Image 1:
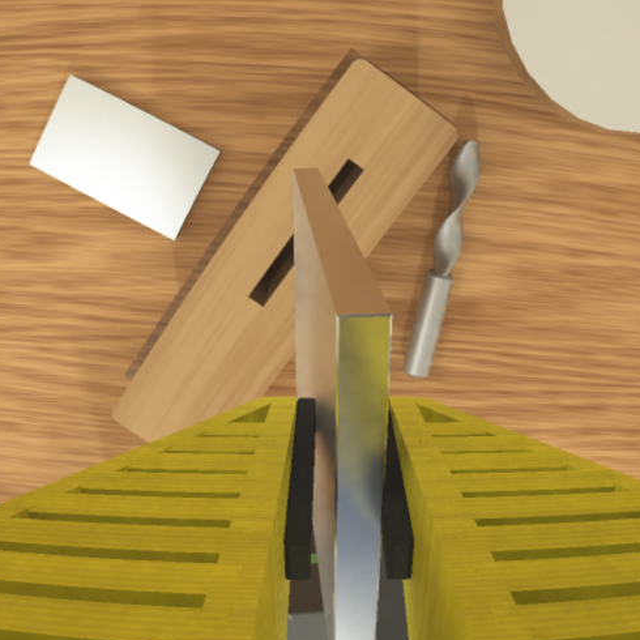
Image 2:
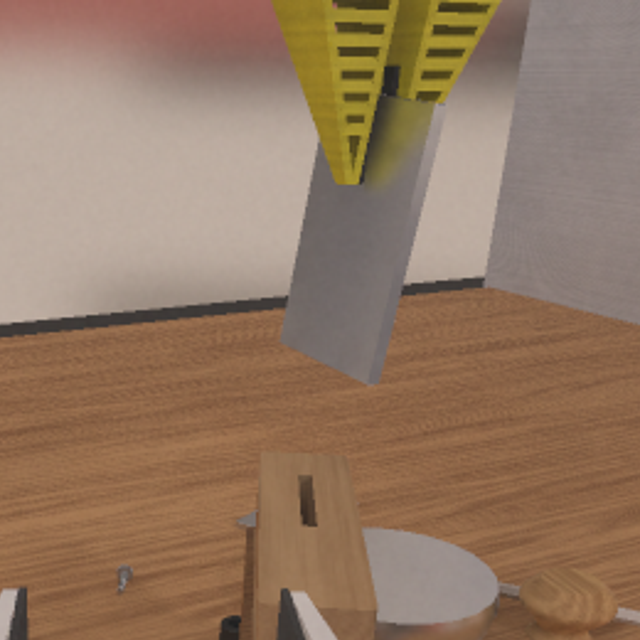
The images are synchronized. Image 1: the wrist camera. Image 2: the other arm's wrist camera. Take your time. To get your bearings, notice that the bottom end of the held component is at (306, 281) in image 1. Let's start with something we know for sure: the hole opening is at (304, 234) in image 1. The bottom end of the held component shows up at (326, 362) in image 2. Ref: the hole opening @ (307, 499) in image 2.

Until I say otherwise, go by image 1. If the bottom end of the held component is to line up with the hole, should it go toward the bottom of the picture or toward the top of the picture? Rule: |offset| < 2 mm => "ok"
ok
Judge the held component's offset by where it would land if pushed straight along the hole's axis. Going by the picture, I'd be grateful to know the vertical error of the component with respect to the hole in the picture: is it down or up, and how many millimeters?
Down, 0.9 mm
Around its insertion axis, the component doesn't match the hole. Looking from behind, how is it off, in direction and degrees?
Counter-clockwise by 36.0°
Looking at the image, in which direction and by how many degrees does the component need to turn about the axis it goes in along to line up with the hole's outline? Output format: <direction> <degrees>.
clockwise 36.0
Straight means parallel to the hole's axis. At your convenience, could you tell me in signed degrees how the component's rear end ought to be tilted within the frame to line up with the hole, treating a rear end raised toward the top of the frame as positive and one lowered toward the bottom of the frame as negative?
+3.9°
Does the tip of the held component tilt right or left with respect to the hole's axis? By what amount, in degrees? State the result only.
left, 5.4°
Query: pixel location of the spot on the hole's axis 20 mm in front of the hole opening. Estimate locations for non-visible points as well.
(301, 249)
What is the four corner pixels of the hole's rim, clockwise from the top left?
(348, 158), (364, 169), (263, 307), (247, 296)
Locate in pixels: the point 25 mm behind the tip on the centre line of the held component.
(316, 330)
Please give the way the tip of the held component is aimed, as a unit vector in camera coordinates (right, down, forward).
[-0.09, -0.42, 0.90]
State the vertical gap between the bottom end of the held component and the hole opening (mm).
46.9 mm
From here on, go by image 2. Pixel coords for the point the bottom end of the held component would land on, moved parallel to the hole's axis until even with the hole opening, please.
(313, 498)
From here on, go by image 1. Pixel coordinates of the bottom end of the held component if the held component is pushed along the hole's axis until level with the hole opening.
(312, 237)
